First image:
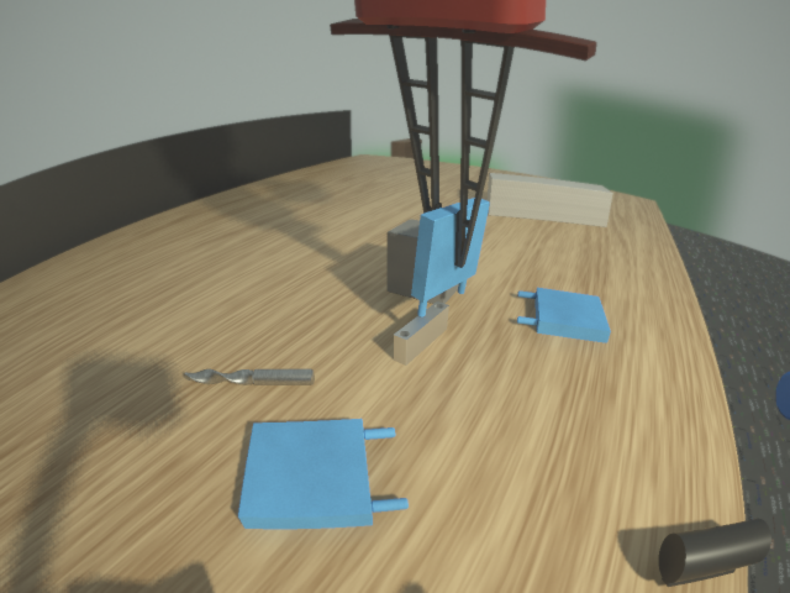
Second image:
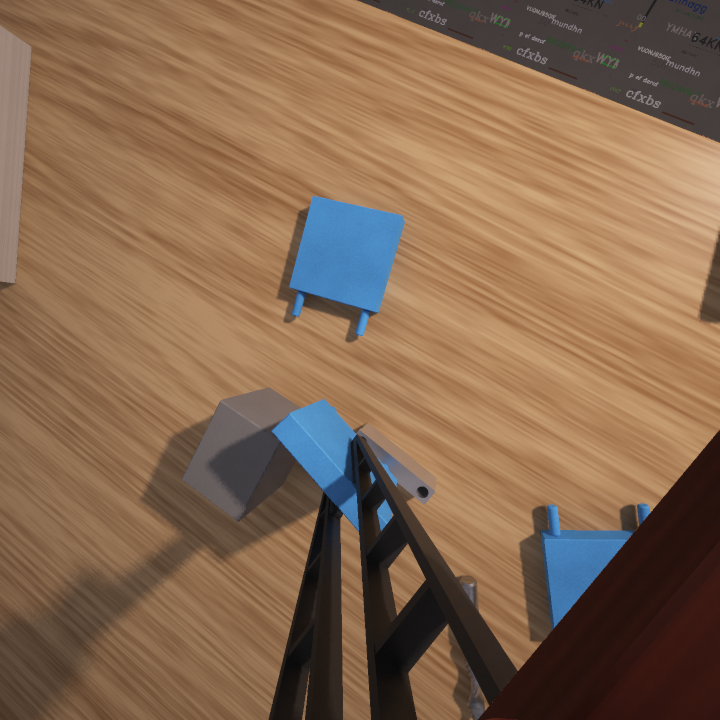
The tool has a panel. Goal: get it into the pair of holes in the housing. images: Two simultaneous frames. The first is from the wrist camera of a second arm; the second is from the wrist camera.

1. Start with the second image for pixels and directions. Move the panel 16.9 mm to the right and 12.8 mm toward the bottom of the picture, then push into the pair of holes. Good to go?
No. Swing the panel's rear end 6° to the left and 4° toward the bottom of the picture, pivoting on its leading end. Twist it 10° anticlockwise, as seen from its rear end. Then make that move, and guide it straight in.
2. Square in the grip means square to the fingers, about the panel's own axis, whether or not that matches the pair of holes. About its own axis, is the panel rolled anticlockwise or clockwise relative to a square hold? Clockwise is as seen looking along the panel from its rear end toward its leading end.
Clockwise
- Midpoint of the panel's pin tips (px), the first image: (442, 303)
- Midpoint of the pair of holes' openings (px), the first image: (423, 319)
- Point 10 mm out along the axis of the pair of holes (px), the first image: (424, 304)
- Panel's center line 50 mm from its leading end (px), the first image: (454, 230)
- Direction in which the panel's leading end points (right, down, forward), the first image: [-0.07, 0.82, 0.57]
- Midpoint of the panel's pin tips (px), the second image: (357, 439)
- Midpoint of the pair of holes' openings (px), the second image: (391, 466)
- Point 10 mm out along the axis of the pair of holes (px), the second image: (387, 473)
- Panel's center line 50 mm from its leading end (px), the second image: (337, 466)
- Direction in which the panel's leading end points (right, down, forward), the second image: [0.14, 0.02, 0.99]
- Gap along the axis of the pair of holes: 0.9 mm
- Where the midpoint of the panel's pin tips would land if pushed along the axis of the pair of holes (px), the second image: (358, 438)
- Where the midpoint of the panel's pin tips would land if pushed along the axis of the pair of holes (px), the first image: (441, 304)
